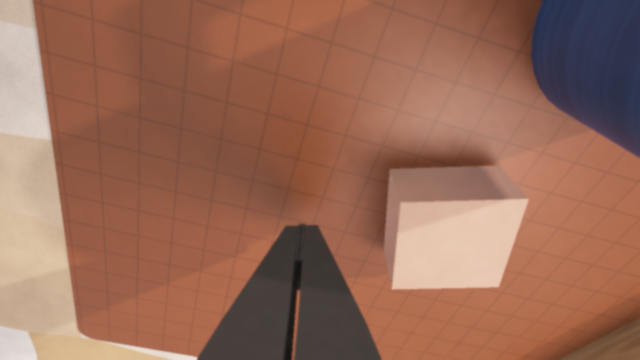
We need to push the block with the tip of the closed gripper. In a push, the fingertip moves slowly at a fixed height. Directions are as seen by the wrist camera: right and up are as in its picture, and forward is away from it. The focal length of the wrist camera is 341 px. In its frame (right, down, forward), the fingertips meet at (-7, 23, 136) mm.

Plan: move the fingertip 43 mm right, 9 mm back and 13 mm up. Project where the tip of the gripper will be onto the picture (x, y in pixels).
(417, 206)

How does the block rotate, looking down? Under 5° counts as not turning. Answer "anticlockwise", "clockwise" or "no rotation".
clockwise

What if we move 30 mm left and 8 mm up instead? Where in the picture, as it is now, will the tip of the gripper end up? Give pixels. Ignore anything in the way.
(228, 218)

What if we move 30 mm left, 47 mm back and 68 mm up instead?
(178, 9)
